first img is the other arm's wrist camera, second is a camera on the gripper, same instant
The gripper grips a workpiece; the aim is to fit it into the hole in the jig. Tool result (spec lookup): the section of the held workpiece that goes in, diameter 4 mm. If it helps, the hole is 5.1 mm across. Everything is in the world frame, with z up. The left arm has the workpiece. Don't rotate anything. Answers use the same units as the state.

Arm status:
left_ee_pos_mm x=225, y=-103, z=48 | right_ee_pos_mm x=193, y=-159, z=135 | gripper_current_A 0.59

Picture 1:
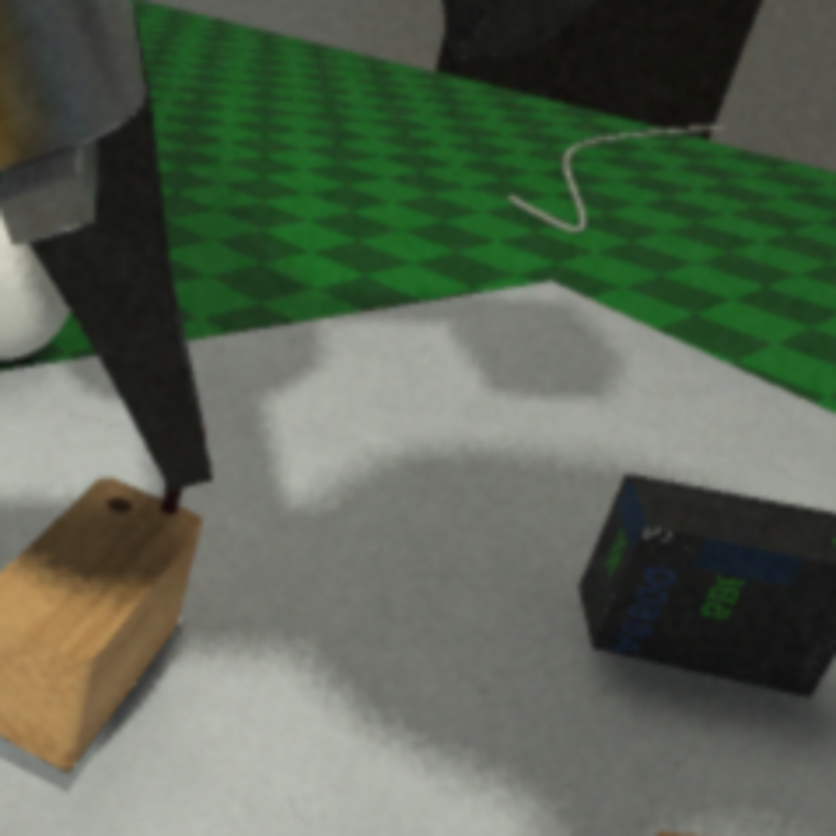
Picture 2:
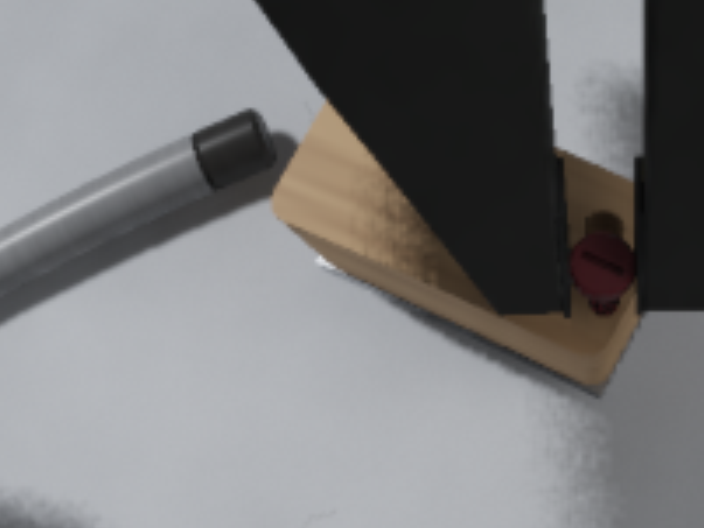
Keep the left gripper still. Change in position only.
x=0, y=0, z=0
